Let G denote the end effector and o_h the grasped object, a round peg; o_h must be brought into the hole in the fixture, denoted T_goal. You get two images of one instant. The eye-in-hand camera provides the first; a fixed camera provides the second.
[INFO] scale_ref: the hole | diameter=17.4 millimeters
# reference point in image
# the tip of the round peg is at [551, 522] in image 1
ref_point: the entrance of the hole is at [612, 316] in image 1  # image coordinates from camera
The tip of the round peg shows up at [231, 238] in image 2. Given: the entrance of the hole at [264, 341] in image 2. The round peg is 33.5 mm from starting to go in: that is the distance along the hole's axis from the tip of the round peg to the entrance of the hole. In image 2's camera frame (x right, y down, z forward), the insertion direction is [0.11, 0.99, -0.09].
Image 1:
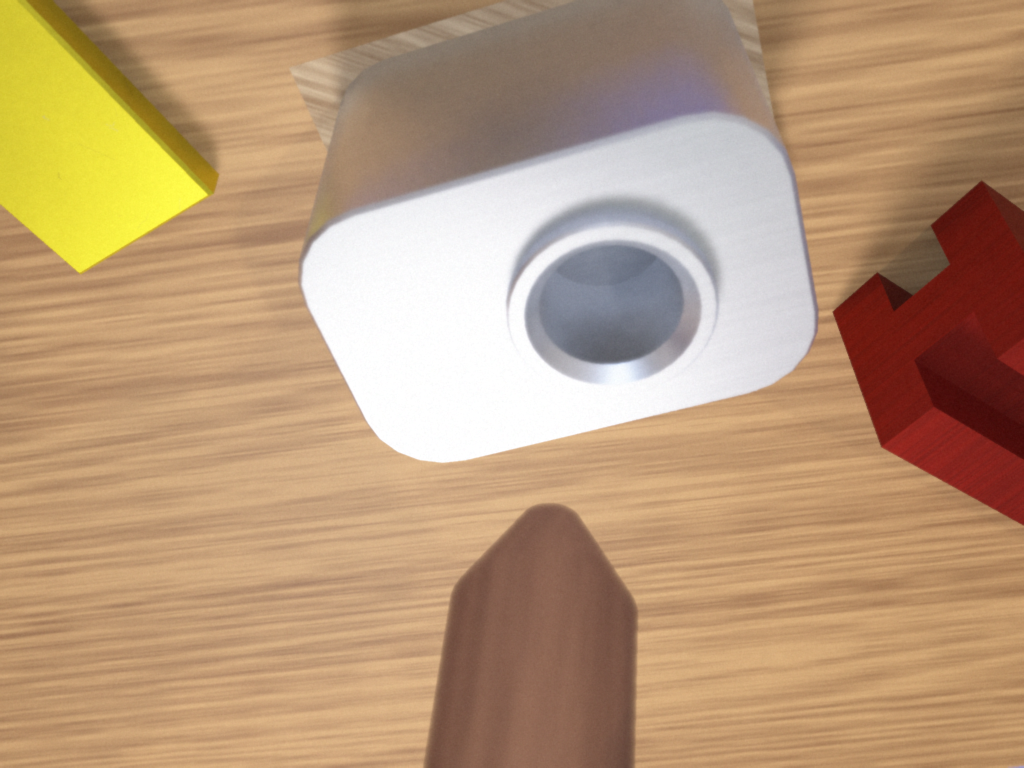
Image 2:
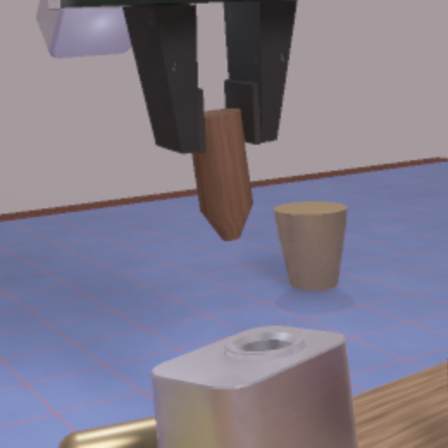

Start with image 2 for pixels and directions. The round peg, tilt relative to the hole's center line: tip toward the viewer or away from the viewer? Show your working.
If it were straight, the round peg would be seen about 82° from end-on
It's seen about 74° from end-on
Its back end leans 82 - 74 = 8° toward the viewer, so its tip points away from the viewer
Final answer: away
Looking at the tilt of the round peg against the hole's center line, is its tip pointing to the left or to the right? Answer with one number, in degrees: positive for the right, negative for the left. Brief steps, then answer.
Tip at [231, 238]
30 mm back along its center line: [217, 143]
If it were straight, that would be at [220, 141]
The difference has a component of 3.0 px to the left
At about 3.19 px/mm, that's 3.0 / 3.19 = 0.9 mm
Its back end leans asin(0.9 / 30) = 2° that way, so its tip points to the right
Final answer: 2
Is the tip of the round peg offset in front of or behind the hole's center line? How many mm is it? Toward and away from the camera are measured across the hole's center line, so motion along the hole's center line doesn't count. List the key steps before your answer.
Image 2: tip at [231, 238], hole at [264, 341]
Image 1: tip at [551, 522], hole at [612, 316]
Let g be the gap along the axis, d the offset away from image 2's camera, and s the offset to the right in image 2
s ≈ -6.9 mm
In image 2 it looks 31.3 mm out along the axis: 0.97 g + 0.25 d = 31.3
In image 1 it looks 18.9 mm out along the axis: 0.58 g - 0.64 d + 0.5 s = 18.9
Solving: g = 33.5 mm, d = -4.6 mm
Final answer: 4.6 mm in front
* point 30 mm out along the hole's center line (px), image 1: [634, 492]
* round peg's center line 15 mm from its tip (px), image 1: [539, 658]
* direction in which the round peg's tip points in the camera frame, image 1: [0.09, -0.71, 0.70]
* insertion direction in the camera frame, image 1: [-0.01, -0.63, 0.78]
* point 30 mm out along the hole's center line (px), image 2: [253, 244]
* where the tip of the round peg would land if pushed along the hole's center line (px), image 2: [243, 347]
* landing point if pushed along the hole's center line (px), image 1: [543, 320]
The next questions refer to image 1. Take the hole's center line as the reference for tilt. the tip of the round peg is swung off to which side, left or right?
right
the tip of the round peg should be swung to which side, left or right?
left
